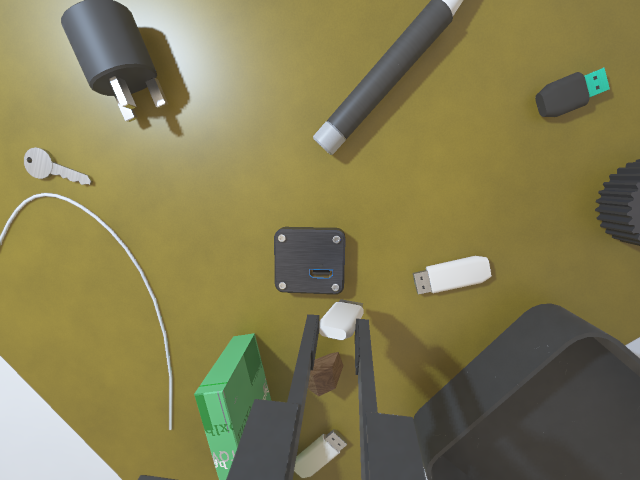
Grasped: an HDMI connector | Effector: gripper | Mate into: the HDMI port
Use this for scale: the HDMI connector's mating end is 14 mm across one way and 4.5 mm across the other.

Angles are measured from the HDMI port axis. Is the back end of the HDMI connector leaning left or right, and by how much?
Left, 13°
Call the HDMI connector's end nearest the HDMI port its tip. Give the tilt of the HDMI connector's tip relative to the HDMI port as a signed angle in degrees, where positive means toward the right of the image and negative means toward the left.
+13°
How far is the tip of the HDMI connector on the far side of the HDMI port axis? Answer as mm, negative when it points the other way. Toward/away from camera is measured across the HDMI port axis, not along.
15
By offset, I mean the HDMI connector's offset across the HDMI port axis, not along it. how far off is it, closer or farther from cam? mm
farther, 15 mm
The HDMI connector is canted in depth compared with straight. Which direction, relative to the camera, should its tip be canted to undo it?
Toward the camera
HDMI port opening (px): (320, 273)
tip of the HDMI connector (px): (351, 304)
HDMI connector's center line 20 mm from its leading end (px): (344, 315)
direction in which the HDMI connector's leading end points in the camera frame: [0.31, -0.10, 0.94]
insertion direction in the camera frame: [0.09, -0.19, 0.98]
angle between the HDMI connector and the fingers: 17 degrees
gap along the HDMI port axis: 10 mm
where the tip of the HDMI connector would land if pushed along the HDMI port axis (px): (351, 298)
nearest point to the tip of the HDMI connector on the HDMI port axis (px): (319, 278)
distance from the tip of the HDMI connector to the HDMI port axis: 25 mm
